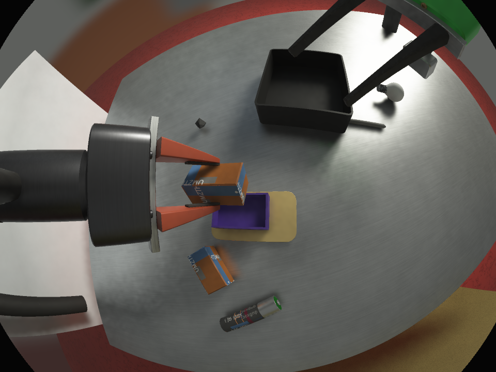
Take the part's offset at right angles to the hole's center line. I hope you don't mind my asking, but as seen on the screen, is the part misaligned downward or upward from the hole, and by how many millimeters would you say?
Upward, 9 mm
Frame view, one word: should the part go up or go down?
down
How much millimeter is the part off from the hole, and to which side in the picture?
8 mm to the left
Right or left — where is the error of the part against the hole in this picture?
Left
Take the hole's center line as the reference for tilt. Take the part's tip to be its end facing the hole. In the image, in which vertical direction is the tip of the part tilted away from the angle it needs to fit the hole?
Down
